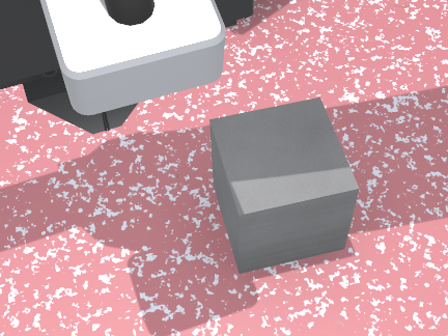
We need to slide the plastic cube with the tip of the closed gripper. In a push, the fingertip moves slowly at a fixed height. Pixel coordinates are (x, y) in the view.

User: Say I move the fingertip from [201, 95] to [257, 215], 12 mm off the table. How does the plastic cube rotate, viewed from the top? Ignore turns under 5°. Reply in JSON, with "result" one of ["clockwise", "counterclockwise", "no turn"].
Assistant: {"result": "counterclockwise"}
